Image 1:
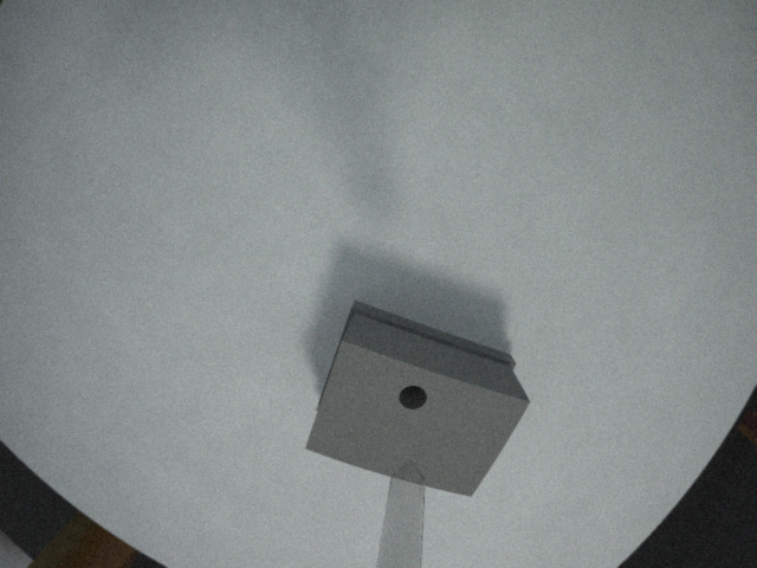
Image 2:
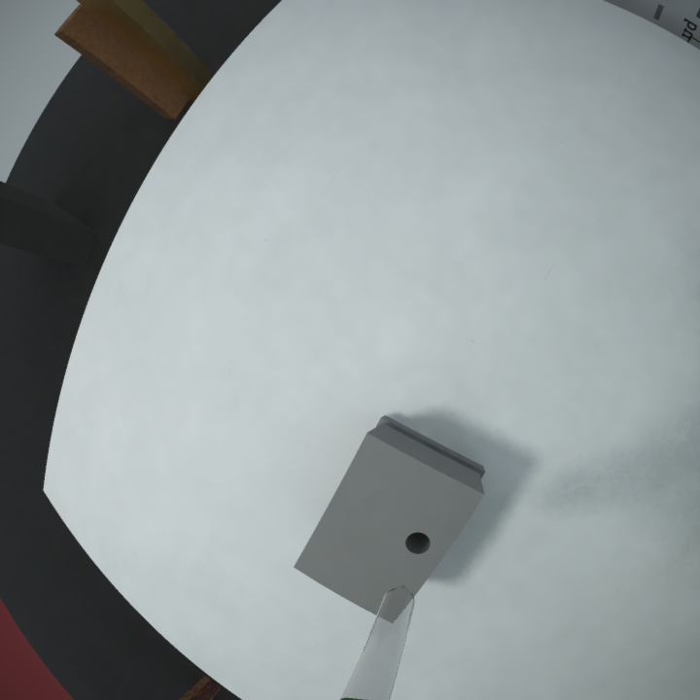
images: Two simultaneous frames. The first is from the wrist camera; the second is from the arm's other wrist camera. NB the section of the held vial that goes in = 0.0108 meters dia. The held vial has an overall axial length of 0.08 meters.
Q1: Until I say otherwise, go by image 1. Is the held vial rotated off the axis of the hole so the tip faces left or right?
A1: right

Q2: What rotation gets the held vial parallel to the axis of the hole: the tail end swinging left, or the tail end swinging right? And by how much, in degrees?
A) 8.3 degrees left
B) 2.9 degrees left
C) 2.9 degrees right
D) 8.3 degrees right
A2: C

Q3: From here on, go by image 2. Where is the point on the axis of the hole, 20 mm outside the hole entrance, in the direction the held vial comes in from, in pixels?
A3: (412, 563)

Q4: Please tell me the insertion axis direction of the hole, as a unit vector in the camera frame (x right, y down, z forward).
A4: [0.28, 0.08, 0.96]

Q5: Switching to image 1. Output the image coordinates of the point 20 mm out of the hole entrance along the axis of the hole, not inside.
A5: (413, 424)

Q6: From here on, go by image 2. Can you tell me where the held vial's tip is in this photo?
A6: (403, 587)

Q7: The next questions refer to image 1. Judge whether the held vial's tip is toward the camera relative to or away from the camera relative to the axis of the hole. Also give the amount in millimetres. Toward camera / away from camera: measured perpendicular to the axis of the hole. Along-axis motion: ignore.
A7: away, 1 mm

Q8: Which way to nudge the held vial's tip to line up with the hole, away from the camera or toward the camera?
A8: toward

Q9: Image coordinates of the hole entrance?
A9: (412, 397)

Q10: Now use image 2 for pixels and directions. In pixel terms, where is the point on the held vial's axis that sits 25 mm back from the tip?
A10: (391, 625)

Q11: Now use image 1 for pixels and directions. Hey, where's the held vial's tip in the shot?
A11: (409, 463)

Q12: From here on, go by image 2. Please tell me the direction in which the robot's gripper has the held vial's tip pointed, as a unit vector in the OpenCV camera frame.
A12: [0.27, 0.12, 0.96]

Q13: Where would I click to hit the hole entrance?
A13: (417, 543)

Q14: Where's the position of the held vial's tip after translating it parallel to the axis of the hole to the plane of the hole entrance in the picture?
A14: (416, 540)

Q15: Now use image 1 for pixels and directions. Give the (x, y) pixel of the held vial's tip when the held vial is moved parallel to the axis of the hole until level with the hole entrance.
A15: (409, 399)

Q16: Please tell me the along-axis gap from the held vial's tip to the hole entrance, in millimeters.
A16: 42 mm

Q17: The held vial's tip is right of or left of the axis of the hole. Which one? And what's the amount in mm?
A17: left, 1 mm

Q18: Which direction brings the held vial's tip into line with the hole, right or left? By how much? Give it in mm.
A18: right, 1 mm

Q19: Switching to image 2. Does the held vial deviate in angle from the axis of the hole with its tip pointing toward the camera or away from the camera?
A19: away

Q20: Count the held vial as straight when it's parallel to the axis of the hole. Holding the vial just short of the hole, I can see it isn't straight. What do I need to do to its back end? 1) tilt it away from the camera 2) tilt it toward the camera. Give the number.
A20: 1
